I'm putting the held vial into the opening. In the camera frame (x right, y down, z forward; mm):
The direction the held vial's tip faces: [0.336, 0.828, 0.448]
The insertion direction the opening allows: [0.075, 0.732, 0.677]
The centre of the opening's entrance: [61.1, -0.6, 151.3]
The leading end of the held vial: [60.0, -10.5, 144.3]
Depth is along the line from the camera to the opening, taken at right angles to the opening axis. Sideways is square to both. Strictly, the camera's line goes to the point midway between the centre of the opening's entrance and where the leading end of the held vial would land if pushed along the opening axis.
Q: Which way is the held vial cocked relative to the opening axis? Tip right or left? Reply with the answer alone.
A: Right
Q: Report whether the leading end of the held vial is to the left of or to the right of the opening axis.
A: Left
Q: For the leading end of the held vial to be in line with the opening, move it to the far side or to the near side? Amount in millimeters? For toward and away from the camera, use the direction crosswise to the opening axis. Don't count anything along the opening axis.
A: 1.3 mm to the near side
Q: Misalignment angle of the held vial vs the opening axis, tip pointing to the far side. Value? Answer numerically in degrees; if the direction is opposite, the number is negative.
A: -6
